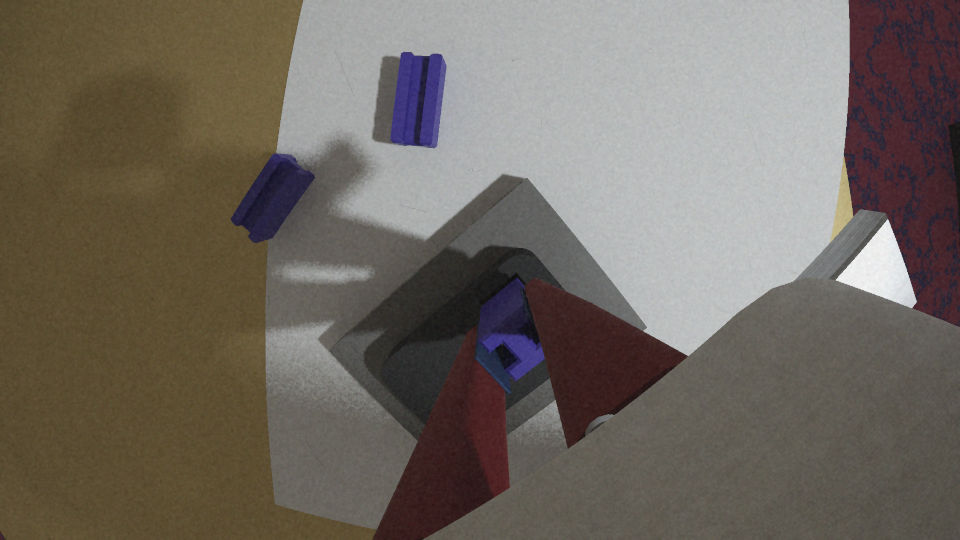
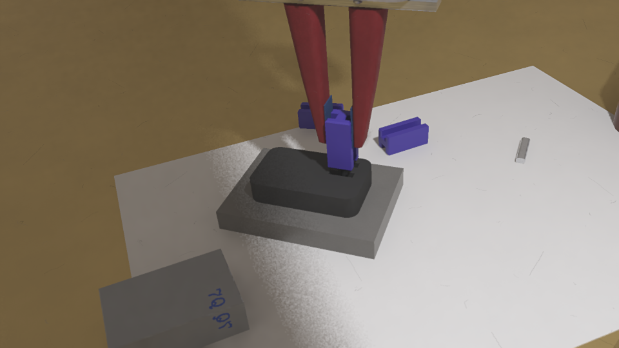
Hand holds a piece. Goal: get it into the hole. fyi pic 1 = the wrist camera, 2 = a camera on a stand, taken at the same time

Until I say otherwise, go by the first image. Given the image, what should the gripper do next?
It's lined up and straight, so guide it straight in.
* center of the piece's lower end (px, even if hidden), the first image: (513,308)
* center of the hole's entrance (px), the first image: (513,304)
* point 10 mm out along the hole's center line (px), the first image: (514,312)
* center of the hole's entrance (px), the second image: (343,168)
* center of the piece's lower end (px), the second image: (343,163)
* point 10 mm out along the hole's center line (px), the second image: (343,156)
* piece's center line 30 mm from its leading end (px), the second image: (341,126)
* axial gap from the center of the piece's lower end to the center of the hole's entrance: 4.6 mm
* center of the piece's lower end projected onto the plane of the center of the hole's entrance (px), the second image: (343,168)
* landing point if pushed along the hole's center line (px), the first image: (513,305)

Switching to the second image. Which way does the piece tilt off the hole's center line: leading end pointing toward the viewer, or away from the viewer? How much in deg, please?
0 deg

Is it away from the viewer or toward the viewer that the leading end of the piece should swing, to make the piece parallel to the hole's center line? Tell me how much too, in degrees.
0 deg
